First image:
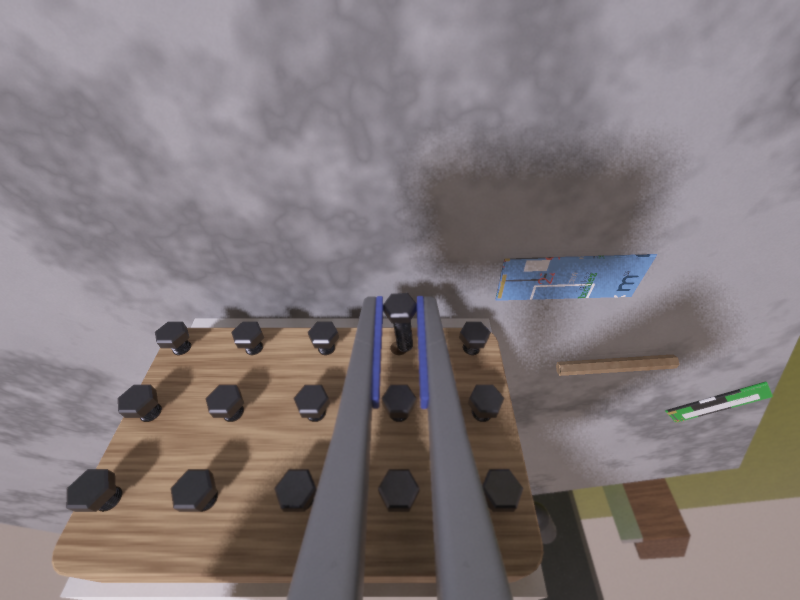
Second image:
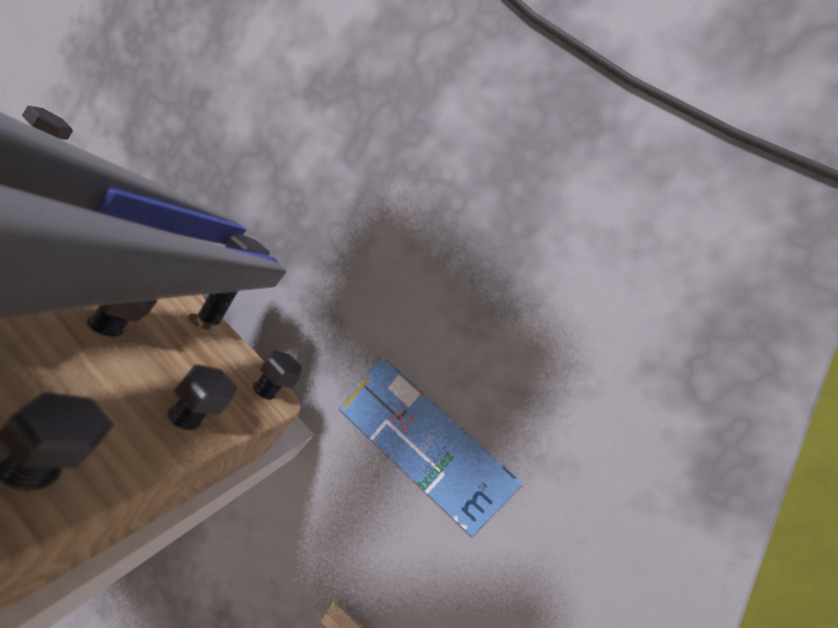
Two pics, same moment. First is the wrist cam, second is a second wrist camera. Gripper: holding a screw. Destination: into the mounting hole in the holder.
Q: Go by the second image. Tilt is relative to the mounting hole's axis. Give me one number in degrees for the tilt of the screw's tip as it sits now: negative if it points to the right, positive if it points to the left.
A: -6°
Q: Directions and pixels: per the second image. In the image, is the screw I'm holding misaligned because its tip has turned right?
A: Yes
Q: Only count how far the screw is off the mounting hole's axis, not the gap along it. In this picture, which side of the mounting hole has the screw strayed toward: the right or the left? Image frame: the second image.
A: It has strayed toward the right.
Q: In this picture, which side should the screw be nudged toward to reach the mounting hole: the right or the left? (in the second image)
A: It should be nudged toward the left.
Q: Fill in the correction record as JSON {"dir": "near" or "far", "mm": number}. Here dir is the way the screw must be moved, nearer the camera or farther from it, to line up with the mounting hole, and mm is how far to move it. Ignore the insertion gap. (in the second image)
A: {"dir": "far", "mm": 2.0}
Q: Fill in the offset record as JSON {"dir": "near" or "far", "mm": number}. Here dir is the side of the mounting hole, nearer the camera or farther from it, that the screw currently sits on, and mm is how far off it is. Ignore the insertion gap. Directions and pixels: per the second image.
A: {"dir": "near", "mm": 2.0}
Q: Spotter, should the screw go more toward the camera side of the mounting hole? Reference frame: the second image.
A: No
